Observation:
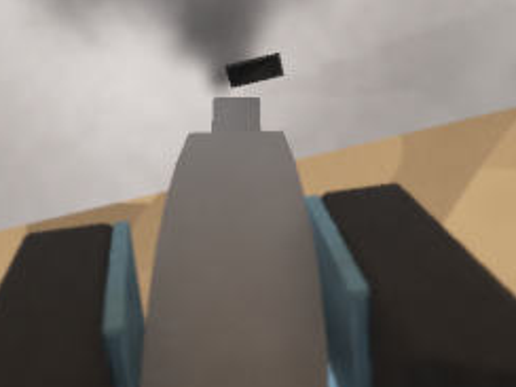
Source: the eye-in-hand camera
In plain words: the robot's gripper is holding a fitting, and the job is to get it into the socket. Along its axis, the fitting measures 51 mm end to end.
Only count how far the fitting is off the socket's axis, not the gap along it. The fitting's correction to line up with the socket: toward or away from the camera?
Toward
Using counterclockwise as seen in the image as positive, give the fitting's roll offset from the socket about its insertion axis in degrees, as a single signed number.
-9
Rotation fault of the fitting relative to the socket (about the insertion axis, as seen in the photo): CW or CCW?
CW
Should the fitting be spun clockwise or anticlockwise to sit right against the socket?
anticlockwise
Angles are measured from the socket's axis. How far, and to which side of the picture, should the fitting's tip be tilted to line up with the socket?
7° to the left
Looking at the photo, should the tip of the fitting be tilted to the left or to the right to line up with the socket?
To the left.
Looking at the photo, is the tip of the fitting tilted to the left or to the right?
To the right.
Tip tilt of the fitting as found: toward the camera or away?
As found, the tip is tilted 6° away from the camera.
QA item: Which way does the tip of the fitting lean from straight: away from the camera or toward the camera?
The tip leans 6° away from the camera.
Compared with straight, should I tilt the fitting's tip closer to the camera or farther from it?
Closer to the camera.
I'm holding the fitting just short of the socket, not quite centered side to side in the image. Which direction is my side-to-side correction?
Rightward.
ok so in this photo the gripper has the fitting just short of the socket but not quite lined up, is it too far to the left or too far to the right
too far to the left
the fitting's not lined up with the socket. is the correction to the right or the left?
to the right
